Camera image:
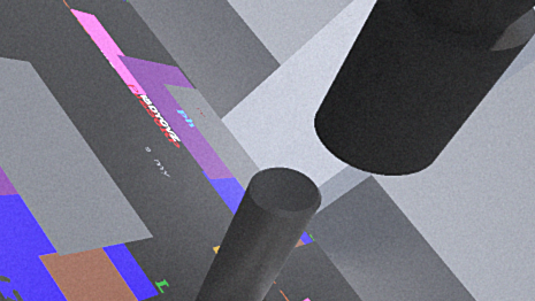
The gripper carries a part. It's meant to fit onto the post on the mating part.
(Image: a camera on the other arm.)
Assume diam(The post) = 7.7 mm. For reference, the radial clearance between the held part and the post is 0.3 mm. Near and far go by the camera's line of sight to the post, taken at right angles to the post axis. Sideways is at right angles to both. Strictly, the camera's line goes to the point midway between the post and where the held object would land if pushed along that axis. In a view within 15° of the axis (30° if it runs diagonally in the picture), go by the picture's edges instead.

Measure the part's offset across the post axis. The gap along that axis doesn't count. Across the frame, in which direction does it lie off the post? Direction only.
right
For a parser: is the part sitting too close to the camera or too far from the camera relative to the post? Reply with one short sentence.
It is too far from the camera.
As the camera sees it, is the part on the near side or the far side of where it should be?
the far side
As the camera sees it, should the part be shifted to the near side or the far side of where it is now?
the near side
